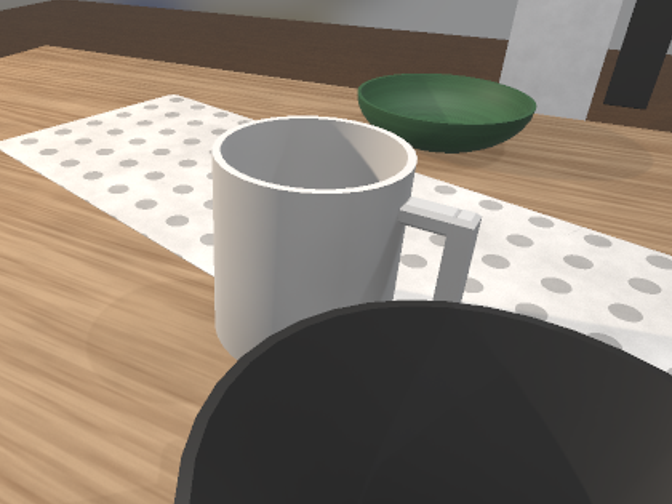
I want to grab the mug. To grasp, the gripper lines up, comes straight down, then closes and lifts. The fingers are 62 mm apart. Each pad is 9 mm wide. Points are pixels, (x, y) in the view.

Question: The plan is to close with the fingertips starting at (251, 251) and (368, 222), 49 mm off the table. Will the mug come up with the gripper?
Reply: No.
